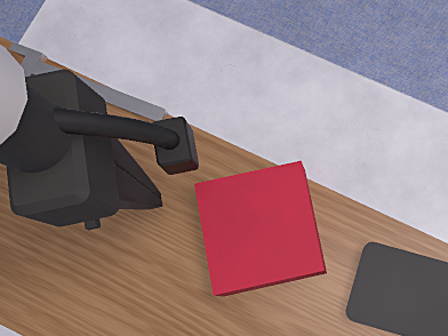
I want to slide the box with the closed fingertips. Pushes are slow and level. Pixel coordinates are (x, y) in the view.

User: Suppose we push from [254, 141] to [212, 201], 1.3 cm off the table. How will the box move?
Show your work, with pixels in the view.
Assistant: In the view, it goes mostly down.
The center of mass is at [261, 229].
The push's line passes left of the center of mass.
Pushing down, left of the center of mass, turns it counterclockwise.
Answer: It slides, and turns counterclockwise by about 20° (seen from above).
